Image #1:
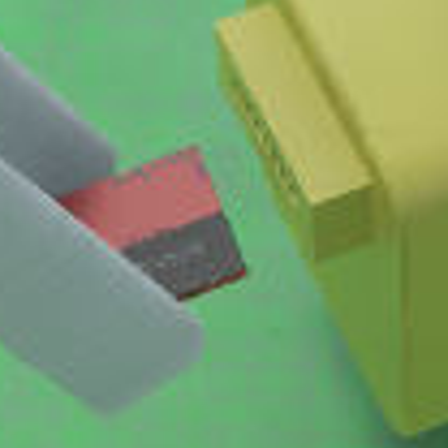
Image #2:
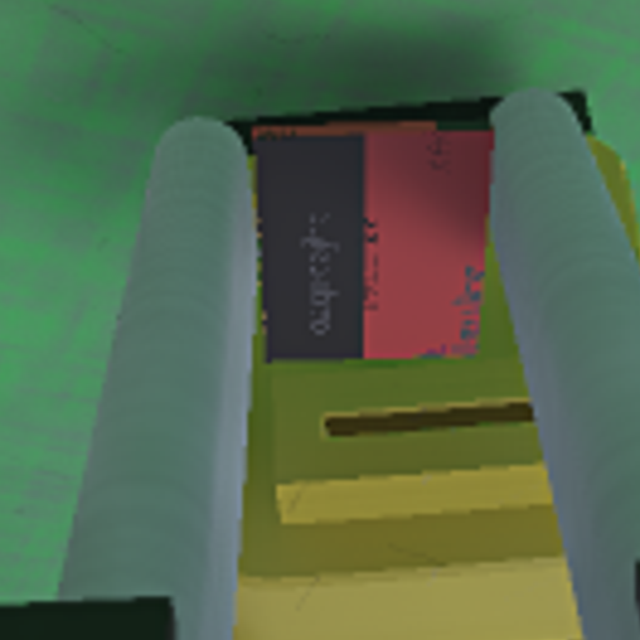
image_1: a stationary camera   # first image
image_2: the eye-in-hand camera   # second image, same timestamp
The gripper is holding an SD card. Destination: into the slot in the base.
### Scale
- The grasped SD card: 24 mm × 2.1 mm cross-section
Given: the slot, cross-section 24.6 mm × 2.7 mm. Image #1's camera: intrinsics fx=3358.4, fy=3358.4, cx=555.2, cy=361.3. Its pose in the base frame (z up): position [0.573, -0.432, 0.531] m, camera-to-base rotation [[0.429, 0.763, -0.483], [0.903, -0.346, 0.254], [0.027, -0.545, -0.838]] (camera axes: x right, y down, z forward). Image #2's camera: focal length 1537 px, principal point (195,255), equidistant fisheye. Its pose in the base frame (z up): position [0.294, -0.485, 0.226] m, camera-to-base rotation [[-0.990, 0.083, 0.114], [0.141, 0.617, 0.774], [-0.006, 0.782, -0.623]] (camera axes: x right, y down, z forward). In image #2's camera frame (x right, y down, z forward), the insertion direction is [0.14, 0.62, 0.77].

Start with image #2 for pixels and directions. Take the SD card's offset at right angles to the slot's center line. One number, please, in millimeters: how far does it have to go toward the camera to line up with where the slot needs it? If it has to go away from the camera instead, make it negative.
+3.1 mm

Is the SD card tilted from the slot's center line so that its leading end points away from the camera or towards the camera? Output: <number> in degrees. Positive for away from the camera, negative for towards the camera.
-9
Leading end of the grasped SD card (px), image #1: (222,208)
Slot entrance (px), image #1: (264,142)
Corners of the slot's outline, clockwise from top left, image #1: (231,77), (296,198), (296,209), (232,88)
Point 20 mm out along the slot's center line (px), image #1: (138,187)
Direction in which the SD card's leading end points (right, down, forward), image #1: [0.92, -0.37, 0.08]
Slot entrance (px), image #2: (430,417)
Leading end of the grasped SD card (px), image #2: (370,353)
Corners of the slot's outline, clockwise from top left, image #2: (325,416), (533,399), (535,418), (326,435)
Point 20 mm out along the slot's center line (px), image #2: (427,317)
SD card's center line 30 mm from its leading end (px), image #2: (373,144)
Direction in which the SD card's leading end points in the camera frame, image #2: [0.07, 0.74, 0.67]
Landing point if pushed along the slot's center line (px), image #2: (374,398)
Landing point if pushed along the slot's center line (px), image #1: (281,187)
